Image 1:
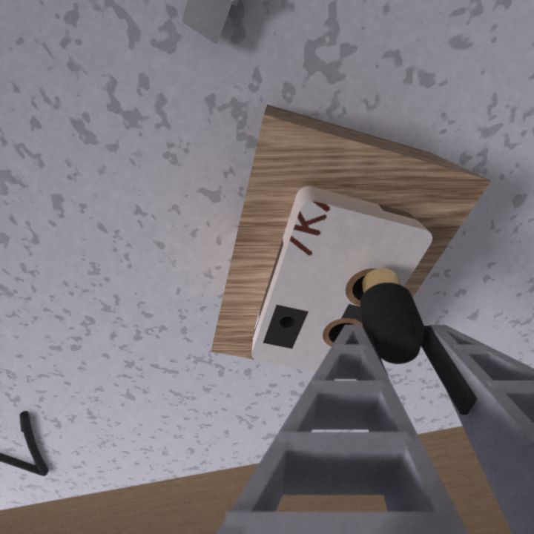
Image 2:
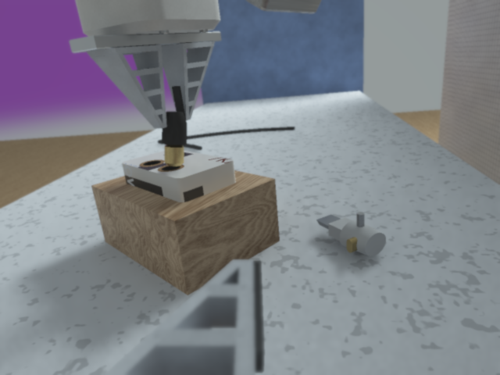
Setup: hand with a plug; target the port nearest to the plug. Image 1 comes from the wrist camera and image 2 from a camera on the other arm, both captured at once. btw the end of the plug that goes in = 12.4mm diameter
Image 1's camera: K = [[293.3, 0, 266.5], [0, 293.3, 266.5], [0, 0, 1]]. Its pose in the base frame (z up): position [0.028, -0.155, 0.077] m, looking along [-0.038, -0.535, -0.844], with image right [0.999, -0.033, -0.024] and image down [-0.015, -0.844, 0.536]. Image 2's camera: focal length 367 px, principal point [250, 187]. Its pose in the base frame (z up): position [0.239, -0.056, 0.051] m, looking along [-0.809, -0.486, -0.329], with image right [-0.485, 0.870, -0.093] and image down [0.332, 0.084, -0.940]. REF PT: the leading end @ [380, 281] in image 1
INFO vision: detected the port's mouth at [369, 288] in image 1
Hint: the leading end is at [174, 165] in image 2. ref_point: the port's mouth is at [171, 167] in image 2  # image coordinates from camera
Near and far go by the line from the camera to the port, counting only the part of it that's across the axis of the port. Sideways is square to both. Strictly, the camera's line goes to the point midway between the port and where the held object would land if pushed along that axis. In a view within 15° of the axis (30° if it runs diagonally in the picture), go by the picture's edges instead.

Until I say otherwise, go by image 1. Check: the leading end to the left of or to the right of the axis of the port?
Right
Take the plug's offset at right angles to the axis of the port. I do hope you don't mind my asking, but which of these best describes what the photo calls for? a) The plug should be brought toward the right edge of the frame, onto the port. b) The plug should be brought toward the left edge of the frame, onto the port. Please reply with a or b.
b
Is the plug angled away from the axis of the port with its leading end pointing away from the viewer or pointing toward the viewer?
Away
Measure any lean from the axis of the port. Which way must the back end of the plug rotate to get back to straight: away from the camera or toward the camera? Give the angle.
Away from the camera, 8.5°
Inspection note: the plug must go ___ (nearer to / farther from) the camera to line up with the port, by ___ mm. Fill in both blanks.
Farther from, 3.5 mm
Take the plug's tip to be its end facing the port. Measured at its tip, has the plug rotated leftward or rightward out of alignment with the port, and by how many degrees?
Rightward, 6.8°
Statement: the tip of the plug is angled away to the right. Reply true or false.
true
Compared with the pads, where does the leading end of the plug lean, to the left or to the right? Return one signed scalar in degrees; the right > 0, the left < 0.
11.6
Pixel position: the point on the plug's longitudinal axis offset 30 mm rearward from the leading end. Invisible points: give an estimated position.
[395, 338]
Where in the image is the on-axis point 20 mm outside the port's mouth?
[386, 326]
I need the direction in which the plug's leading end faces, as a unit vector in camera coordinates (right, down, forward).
[0.20, -0.47, 0.86]
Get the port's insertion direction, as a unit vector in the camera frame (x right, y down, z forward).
[0.02, -0.54, 0.84]
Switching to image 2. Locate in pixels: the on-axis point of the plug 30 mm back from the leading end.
[174, 118]
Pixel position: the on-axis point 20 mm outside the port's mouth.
[165, 138]
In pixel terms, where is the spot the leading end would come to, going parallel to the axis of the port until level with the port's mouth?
[174, 169]
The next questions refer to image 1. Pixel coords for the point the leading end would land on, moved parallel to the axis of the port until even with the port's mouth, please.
[377, 276]
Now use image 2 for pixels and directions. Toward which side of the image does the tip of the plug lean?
Left
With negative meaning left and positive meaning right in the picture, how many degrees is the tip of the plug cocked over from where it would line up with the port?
-9.9°
